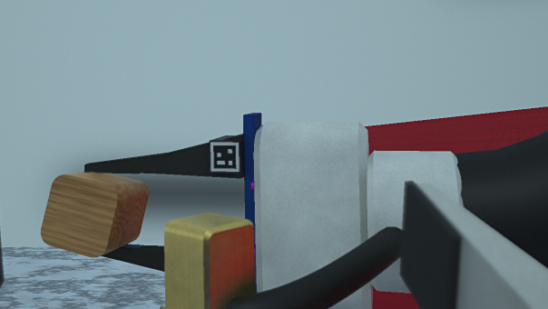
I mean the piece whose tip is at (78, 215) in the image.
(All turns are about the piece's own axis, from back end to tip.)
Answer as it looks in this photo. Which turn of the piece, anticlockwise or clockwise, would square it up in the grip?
anticlockwise

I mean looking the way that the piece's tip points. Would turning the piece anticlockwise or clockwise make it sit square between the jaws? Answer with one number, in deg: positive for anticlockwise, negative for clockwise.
-12.8

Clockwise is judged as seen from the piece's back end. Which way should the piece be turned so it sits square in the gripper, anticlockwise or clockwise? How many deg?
clockwise, 12.8°
